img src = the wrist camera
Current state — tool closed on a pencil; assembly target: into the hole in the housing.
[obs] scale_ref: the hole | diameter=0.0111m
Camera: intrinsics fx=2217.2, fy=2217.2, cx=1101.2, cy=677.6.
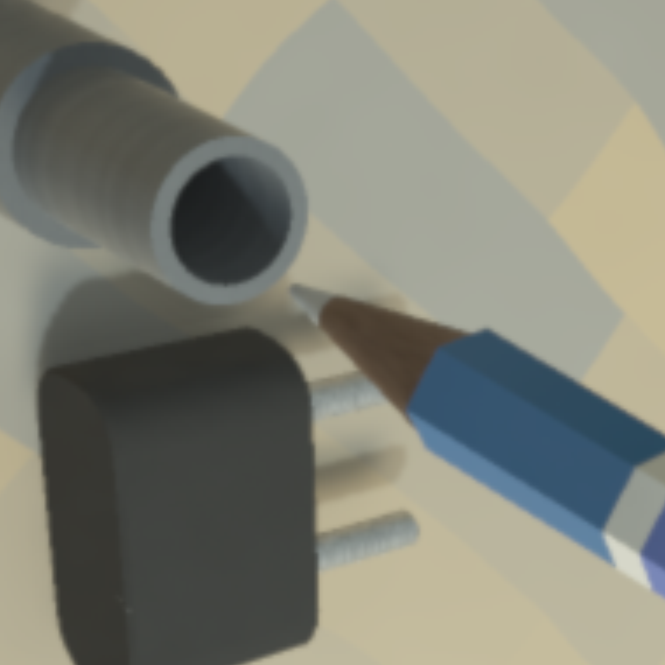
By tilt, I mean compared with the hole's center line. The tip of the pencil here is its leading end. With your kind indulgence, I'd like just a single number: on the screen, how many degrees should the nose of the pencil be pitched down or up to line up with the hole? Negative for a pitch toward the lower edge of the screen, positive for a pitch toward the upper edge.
-3°
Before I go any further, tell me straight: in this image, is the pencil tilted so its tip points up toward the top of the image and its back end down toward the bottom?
Yes
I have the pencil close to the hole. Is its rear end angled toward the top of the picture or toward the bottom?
Bottom
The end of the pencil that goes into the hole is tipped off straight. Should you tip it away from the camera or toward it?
away
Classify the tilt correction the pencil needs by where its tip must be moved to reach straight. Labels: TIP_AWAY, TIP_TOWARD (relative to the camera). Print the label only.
TIP_AWAY
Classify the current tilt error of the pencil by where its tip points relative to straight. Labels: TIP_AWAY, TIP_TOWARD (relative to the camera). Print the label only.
TIP_TOWARD
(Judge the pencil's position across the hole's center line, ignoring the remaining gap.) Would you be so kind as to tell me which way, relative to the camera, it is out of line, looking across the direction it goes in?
Toward the camera
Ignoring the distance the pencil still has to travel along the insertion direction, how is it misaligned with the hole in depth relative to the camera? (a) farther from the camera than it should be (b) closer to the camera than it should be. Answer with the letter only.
b
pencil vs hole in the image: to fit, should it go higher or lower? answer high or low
high
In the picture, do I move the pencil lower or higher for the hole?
Move it higher in the picture.
